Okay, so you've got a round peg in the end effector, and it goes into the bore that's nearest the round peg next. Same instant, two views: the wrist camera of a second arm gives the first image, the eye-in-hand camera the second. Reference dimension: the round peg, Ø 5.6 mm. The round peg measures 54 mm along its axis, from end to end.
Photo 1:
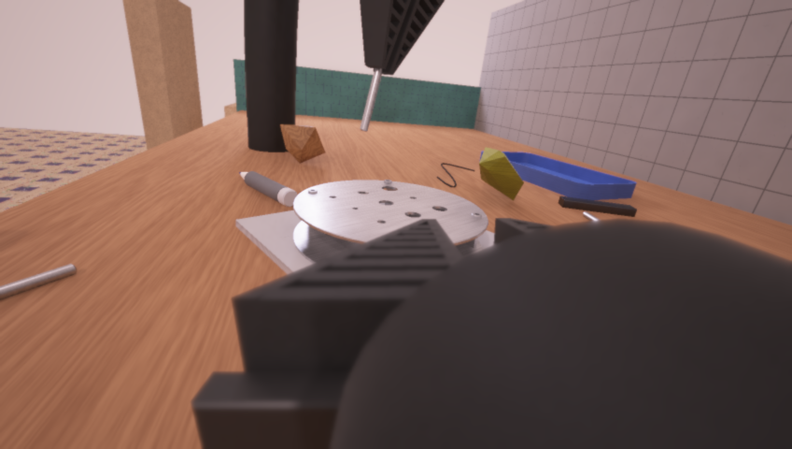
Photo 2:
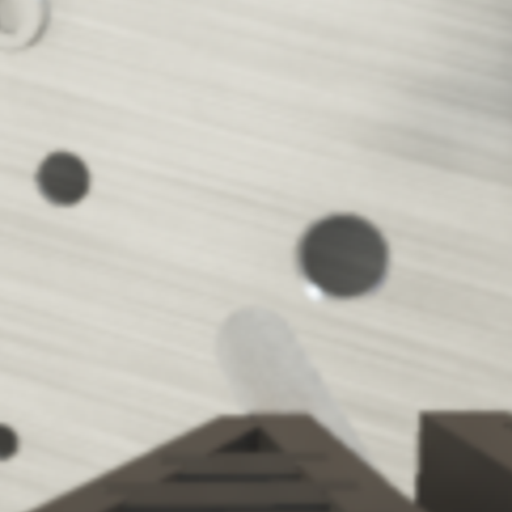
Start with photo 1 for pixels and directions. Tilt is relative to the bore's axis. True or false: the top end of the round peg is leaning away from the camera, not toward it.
True

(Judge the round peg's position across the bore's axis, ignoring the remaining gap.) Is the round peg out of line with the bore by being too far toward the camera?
No

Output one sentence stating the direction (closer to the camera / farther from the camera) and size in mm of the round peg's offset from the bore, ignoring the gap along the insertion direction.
The round peg is 2 mm farther from the camera.

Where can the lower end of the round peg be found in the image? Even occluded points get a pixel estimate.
(363, 130)

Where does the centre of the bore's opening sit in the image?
(363, 192)

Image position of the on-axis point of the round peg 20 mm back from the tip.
(370, 102)

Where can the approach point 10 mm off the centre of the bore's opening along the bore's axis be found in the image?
(364, 179)

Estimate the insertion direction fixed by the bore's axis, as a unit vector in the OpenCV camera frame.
[-0.10, 0.93, 0.36]

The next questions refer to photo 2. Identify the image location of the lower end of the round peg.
(252, 343)

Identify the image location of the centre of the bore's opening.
(342, 259)

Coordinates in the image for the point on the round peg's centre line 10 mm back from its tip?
(272, 380)

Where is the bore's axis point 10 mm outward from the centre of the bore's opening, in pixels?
(325, 283)

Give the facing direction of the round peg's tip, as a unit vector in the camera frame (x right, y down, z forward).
[0.02, -0.29, 0.96]

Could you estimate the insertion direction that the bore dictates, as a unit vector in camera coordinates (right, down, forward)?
[0.32, -0.29, 0.90]

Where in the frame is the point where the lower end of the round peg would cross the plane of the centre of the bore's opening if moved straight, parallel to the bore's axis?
(342, 223)

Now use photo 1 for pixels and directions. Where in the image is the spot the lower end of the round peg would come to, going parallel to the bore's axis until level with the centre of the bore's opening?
(359, 191)
